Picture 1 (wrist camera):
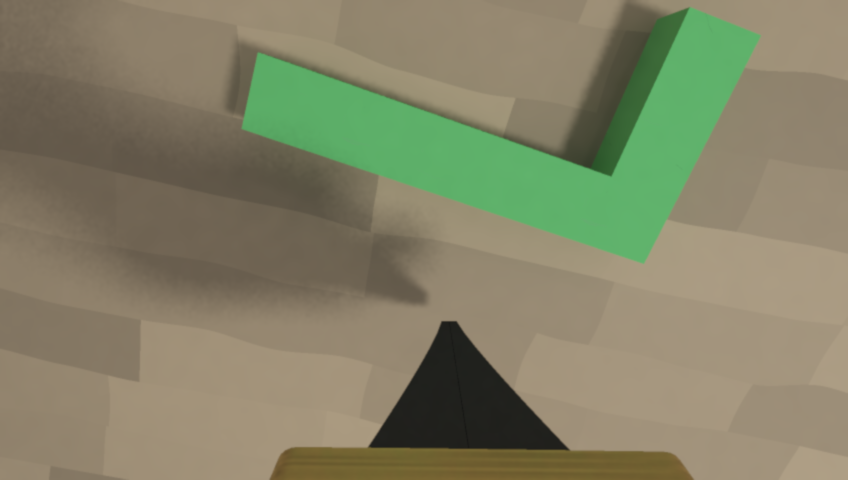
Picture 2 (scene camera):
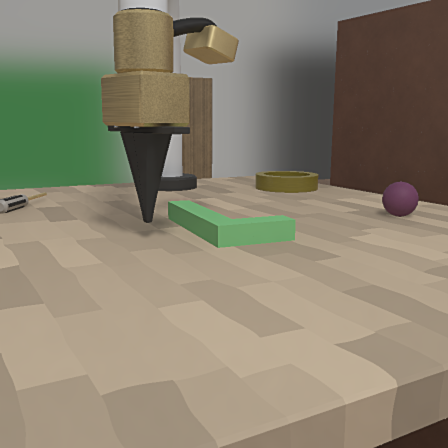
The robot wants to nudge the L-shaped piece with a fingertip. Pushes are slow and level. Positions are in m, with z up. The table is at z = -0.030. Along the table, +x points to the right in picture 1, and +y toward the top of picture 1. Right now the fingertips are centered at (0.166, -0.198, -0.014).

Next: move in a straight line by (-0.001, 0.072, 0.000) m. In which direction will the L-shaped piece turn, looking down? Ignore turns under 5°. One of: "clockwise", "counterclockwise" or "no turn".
clockwise

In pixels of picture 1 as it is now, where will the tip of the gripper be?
(447, 135)

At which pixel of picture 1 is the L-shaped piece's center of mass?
(515, 147)

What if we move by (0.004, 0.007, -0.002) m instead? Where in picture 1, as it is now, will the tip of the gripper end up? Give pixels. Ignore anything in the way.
(459, 307)

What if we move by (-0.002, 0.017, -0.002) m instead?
(443, 285)

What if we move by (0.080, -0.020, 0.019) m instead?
(674, 402)

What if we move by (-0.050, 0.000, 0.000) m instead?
(318, 326)
